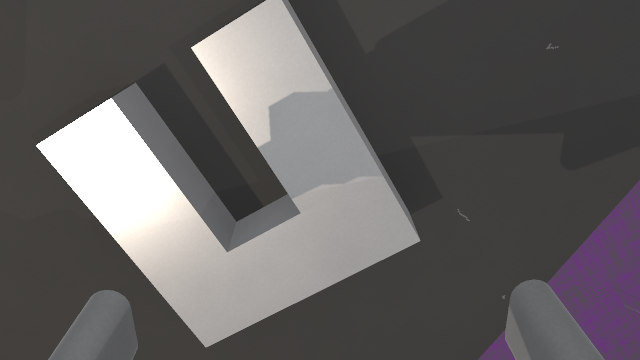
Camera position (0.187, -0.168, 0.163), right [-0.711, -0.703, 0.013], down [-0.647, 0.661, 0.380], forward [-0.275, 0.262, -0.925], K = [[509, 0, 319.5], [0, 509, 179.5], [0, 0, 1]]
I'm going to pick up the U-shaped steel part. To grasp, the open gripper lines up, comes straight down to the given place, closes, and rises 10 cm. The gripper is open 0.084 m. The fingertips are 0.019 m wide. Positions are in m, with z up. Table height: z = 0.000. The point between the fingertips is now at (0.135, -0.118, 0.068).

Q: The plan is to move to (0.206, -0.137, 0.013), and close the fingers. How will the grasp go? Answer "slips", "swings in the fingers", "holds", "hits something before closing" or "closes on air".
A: slips
